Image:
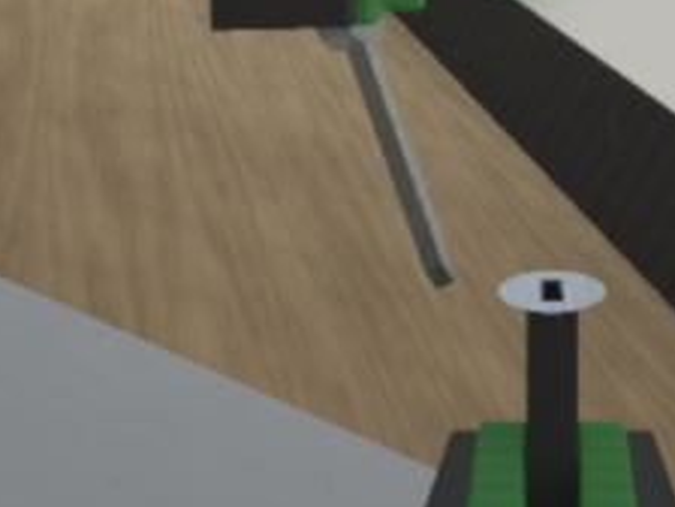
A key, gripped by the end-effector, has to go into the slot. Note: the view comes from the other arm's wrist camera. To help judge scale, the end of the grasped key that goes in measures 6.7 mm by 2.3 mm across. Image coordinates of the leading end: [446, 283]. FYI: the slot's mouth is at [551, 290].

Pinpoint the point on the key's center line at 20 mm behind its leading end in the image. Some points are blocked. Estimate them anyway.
[389, 122]

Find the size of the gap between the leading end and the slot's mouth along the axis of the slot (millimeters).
1.0

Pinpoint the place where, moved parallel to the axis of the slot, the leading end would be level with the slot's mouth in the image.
[446, 291]

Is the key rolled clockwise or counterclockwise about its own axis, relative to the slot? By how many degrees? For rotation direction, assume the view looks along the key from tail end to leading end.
0°

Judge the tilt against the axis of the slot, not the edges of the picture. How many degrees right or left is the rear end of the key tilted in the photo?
21° left.

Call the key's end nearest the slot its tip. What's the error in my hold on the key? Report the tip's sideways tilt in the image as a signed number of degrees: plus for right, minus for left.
21°

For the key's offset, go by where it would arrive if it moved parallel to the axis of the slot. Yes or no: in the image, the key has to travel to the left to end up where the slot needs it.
No

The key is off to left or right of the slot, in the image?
Left
